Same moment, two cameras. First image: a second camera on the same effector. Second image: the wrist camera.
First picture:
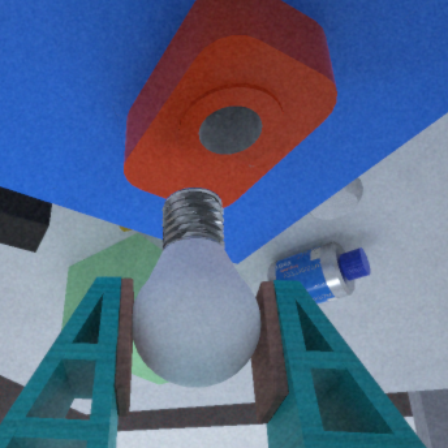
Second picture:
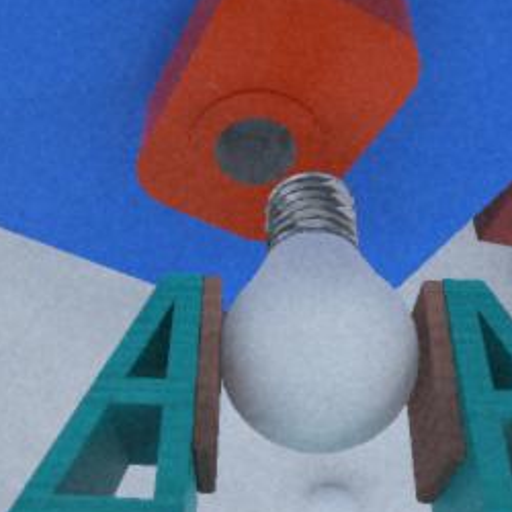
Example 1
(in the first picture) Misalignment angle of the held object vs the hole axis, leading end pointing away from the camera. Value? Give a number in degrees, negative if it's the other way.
0.0
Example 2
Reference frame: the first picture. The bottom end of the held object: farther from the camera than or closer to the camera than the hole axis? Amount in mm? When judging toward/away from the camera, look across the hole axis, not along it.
farther, 2.9 mm
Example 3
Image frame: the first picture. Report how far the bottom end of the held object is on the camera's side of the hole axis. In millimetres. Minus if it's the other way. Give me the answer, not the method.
-2.9
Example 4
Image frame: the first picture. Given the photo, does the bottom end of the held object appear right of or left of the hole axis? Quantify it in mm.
left, 9.3 mm
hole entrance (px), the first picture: (230,131)
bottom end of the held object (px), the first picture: (192,205)
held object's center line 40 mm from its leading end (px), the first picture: (194,369)
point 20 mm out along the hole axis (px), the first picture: (234,198)
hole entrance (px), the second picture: (255,152)
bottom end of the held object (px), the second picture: (309,203)
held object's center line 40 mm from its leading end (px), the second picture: (319,417)
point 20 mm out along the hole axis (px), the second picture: (253,229)
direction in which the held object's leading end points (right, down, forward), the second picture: [0.07, -0.78, 0.62]
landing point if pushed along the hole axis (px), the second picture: (306,132)
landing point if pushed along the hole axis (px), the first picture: (191,145)
